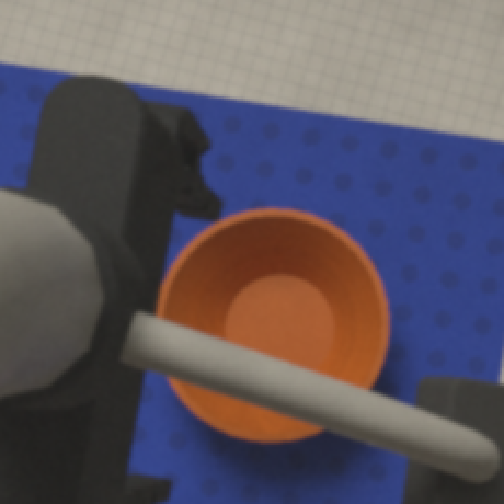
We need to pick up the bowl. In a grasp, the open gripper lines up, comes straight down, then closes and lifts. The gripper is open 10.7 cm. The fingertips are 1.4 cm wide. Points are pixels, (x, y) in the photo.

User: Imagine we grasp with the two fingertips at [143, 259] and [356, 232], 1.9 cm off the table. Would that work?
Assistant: No
